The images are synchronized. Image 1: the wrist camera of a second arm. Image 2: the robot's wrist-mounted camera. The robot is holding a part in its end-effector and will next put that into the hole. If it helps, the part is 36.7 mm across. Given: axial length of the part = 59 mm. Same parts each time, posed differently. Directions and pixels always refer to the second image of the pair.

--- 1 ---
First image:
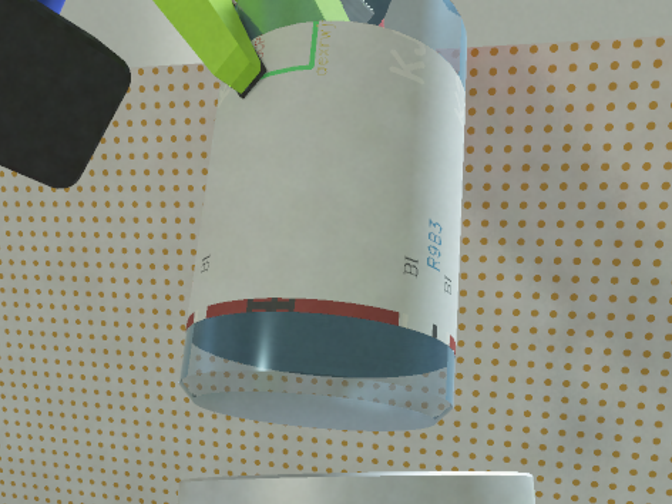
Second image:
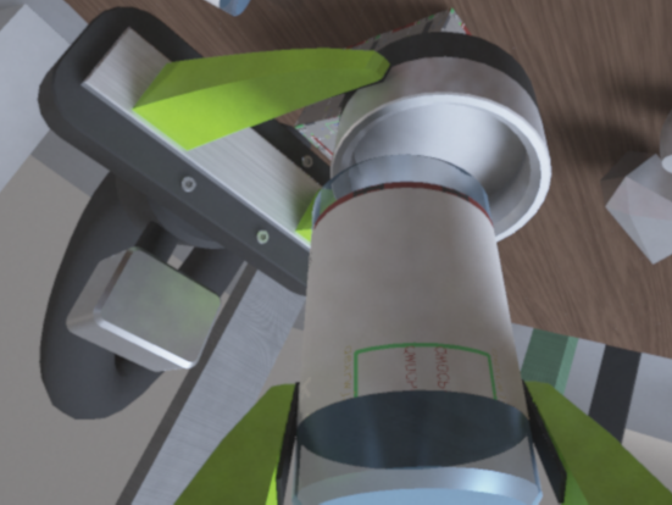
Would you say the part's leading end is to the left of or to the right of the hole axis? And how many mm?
8.1 mm left

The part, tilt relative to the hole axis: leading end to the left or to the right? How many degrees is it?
4° left
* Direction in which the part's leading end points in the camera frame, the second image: [-0.01, -0.77, 0.64]

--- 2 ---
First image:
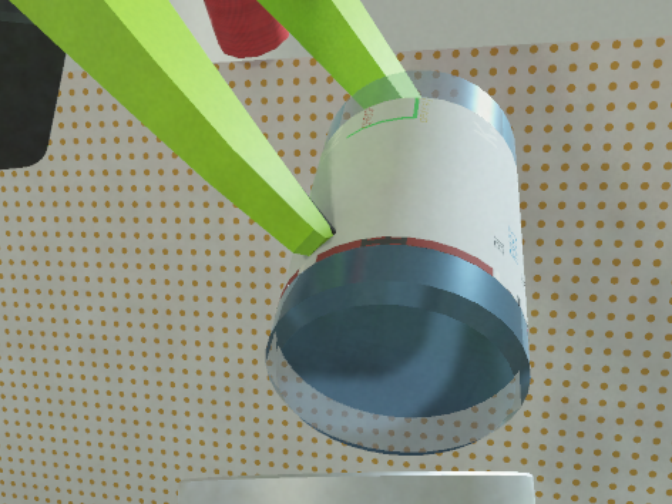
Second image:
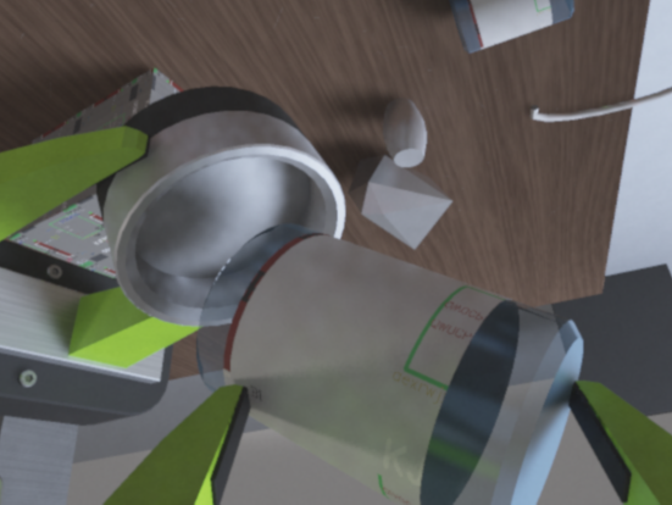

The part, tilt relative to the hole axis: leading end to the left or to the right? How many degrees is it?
30° left
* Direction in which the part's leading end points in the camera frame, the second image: [-0.83, -0.26, 0.49]

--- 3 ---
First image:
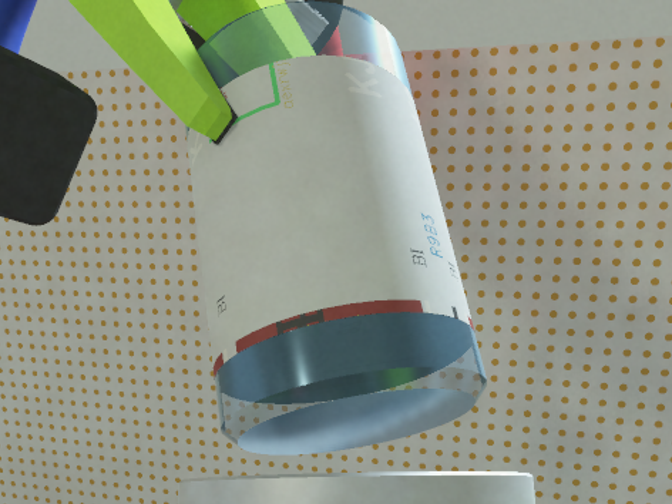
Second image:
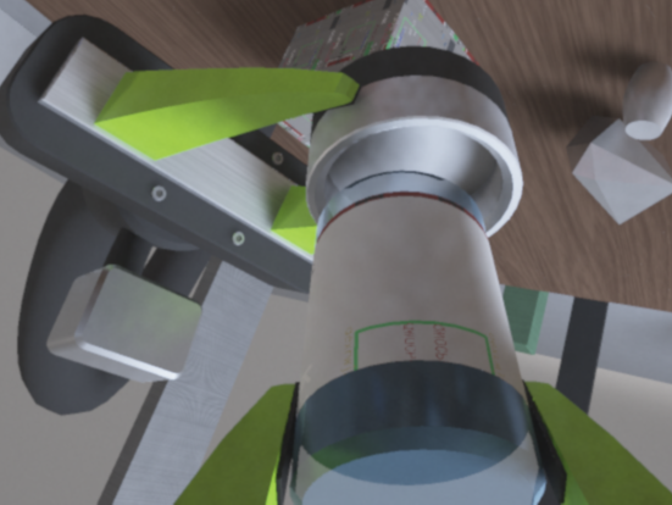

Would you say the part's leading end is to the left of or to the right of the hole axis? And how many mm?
3.5 mm left

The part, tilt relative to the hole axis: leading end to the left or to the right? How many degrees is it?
1° left
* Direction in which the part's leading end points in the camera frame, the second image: [-0.01, -0.63, 0.77]
